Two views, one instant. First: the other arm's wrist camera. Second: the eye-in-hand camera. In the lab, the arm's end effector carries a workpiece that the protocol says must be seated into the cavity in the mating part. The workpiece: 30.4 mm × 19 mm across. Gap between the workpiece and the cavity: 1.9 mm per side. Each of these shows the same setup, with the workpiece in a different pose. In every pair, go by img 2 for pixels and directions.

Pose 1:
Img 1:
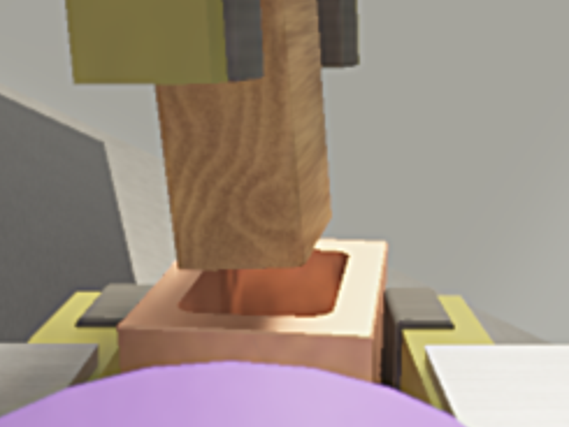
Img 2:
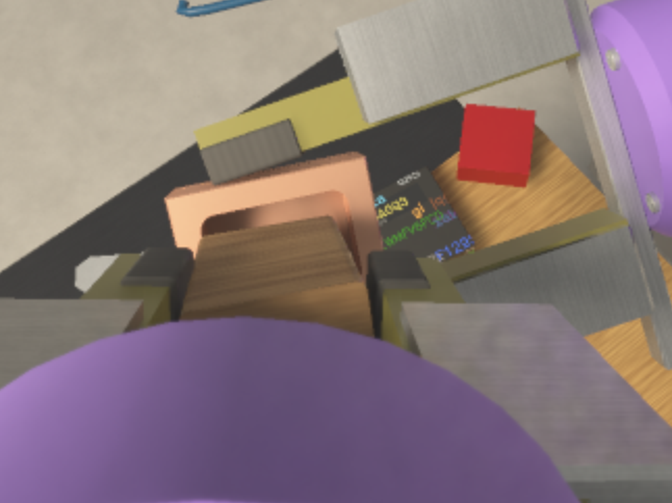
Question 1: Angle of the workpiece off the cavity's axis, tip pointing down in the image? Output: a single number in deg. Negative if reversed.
-5
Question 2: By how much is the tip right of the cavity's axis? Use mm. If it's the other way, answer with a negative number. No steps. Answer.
-2.1
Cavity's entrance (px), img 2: (282, 251)
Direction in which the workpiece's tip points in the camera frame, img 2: [-0.14, -0.23, 0.96]
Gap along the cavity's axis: 5.4 mm

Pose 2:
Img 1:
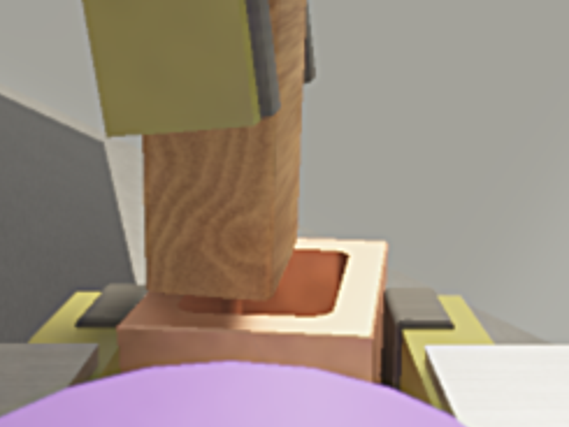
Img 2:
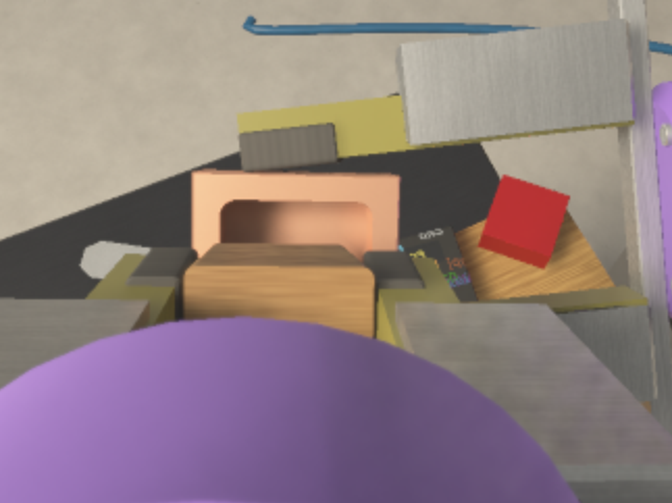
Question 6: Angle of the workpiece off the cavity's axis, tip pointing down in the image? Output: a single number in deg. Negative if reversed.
2
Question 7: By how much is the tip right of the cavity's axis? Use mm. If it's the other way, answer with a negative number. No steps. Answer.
-4.1
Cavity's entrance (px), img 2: (296, 251)
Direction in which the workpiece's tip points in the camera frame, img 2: [-0.11, -0.06, 0.99]
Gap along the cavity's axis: 1.0 mm

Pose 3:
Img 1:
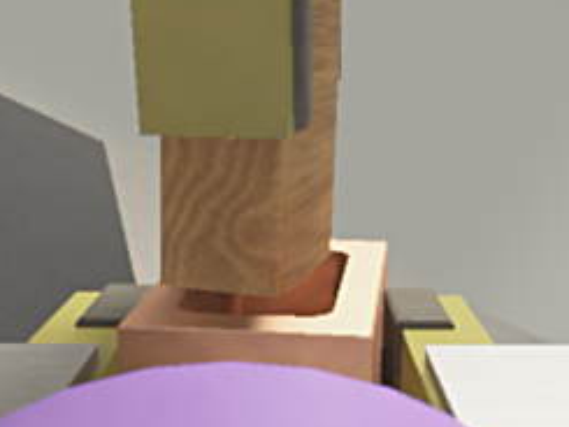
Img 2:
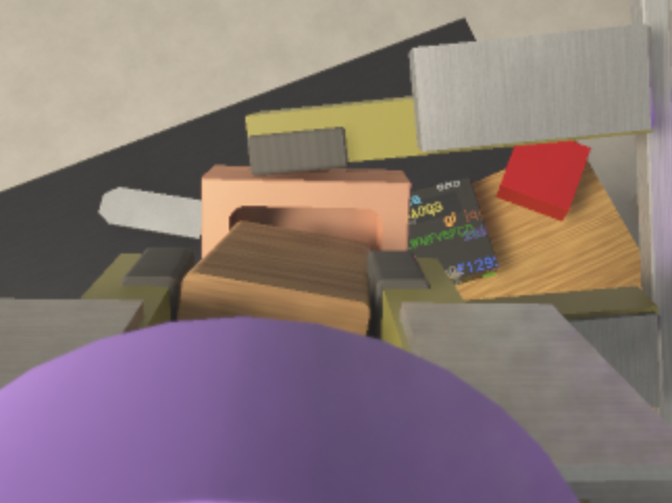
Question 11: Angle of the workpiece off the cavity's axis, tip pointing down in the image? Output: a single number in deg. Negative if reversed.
2
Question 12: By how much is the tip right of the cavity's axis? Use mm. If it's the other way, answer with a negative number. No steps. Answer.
-1.9
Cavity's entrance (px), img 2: (305, 257)
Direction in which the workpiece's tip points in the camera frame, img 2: [0.00, -0.18, 0.98]
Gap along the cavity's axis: 1.1 mm

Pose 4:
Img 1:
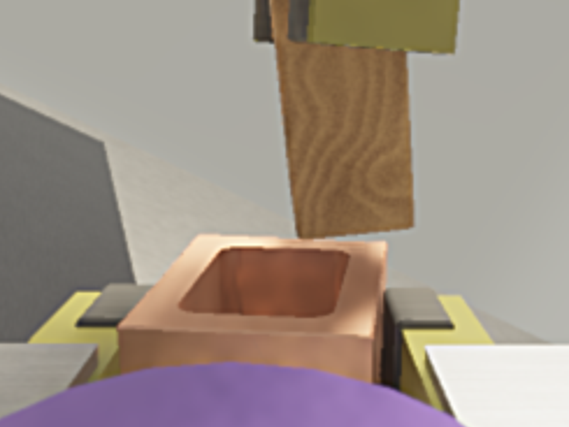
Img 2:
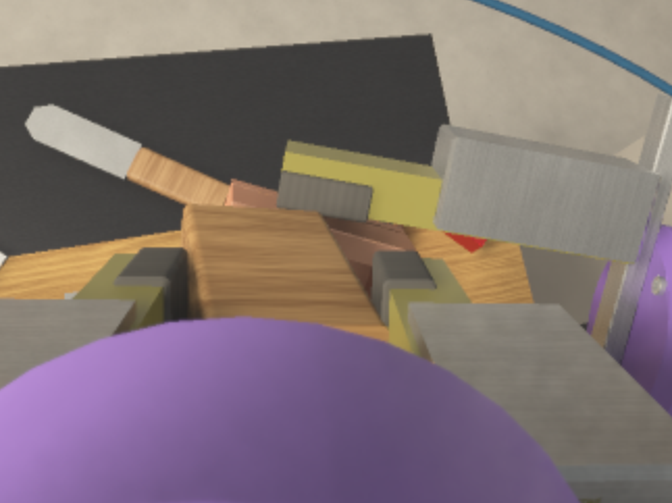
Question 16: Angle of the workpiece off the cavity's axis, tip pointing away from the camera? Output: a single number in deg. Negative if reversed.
-8
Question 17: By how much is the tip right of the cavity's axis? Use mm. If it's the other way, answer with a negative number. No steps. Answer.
-10.9
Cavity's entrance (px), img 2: (305, 295)
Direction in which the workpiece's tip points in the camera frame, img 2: [-0.26, -0.39, 0.88]
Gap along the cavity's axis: 9.1 mm
